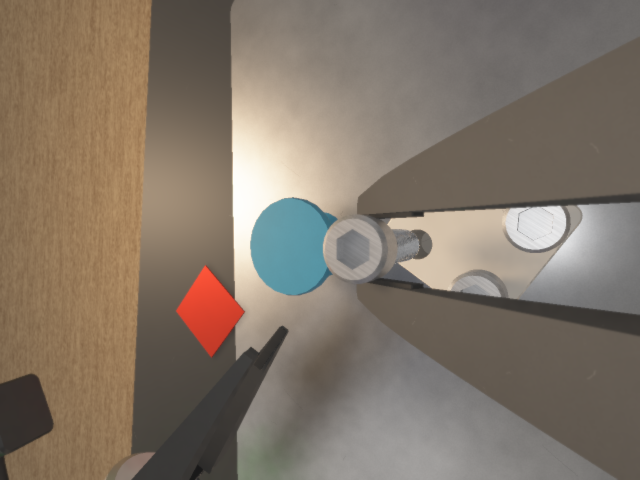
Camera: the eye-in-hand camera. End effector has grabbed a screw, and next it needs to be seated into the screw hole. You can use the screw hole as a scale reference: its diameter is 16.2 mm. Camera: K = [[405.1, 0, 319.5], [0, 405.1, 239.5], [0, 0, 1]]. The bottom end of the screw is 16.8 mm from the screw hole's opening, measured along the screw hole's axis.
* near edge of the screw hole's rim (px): (432, 242)
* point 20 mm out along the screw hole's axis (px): (406, 245)
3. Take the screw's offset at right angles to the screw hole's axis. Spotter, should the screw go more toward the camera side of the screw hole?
Yes
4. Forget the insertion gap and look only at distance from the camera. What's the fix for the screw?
Move it toward the camera.
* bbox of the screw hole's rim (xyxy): [402, 229, 432, 259]
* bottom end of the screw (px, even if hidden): (404, 245)
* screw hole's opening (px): (417, 244)
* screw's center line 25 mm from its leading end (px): (389, 246)
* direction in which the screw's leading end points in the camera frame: [0.45, -0.01, 0.89]
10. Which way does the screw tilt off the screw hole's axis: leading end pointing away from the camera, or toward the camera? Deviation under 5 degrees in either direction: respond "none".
none
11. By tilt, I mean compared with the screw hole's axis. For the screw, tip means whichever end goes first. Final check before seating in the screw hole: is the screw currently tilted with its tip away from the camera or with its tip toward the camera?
It is tilted with its tip 2° away from the camera.
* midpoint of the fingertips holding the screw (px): (361, 247)
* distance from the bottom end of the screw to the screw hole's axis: 2 mm
